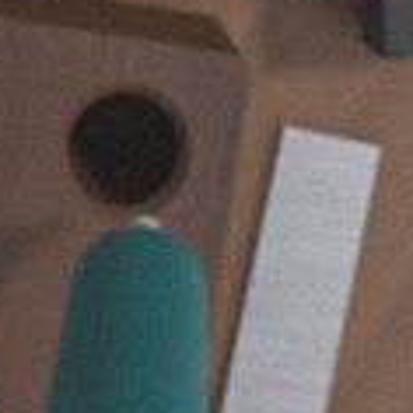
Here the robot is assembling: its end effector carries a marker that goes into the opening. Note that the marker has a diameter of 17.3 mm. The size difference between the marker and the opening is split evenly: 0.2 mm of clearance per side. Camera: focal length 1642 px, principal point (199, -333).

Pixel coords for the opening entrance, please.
(123, 151)
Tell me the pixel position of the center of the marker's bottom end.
(145, 218)
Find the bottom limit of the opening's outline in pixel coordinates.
(122, 210)
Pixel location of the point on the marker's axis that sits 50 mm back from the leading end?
(130, 364)
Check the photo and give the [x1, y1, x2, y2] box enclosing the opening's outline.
[65, 92, 180, 210]
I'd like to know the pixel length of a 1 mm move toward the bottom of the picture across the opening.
6.6
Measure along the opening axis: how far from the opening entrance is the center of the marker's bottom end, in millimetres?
Unclear from nearly end-on: roughly 1 to 28 mm. A side view would help.
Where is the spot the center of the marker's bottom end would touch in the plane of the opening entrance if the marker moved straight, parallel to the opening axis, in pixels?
(141, 195)
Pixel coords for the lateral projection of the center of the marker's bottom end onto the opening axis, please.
(125, 171)
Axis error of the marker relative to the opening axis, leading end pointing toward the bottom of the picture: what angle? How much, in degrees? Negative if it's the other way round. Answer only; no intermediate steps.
-5
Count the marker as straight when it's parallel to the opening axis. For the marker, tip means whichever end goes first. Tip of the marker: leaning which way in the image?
Right
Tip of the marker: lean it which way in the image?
Left
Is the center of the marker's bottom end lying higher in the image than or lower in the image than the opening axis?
Lower
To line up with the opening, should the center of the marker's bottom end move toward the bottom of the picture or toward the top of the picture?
Up
